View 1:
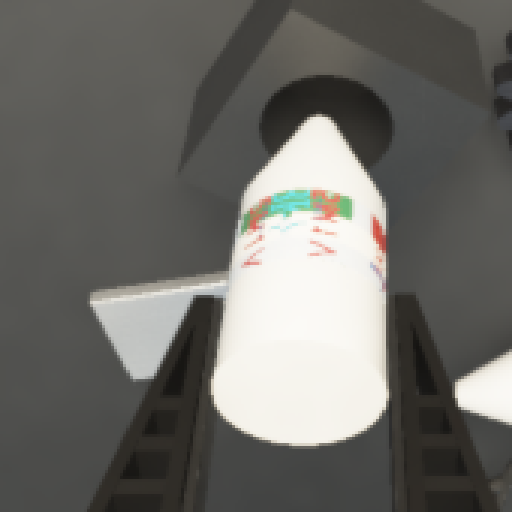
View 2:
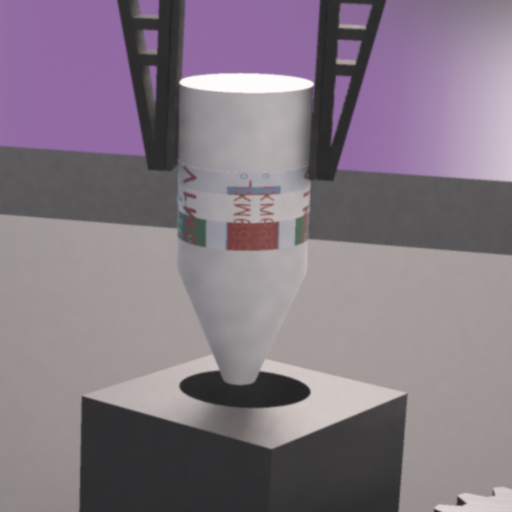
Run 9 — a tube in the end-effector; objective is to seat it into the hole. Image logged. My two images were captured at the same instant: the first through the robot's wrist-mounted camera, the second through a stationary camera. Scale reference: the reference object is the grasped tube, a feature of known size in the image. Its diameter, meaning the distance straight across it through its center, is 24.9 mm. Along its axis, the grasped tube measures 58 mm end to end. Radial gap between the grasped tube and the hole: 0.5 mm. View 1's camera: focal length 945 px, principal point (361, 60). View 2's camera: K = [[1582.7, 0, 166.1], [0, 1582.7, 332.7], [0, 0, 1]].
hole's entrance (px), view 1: (326, 129)
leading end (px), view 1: (319, 129)
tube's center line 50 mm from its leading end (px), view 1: (302, 347)
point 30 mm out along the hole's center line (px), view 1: (321, 241)
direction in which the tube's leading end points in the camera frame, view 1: [0.01, -0.59, 0.81]
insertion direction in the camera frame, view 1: [-0.01, -0.56, 0.83]
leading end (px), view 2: (239, 379)
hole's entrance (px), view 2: (244, 388)
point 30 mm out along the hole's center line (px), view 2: (252, 237)
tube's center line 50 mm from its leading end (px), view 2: (245, 126)
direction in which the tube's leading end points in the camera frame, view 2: [-0.01, 0.96, 0.29]
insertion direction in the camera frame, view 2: [-0.03, 0.97, 0.26]
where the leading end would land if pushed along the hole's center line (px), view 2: (239, 385)
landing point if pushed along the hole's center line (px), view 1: (319, 124)
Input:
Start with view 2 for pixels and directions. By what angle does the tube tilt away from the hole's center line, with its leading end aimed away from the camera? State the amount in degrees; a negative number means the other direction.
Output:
+2
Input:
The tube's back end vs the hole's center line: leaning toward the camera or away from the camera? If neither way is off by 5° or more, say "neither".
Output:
neither
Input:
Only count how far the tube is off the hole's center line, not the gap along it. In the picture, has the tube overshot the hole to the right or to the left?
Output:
It has overshot to the left.
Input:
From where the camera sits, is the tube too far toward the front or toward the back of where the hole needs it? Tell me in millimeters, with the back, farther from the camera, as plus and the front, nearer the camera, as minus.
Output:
+1 mm
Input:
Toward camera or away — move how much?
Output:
1 mm toward the camera.
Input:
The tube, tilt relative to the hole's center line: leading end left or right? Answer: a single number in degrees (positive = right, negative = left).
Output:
+1
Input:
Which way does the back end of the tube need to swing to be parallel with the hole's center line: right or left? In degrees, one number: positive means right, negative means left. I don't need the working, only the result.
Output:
+1
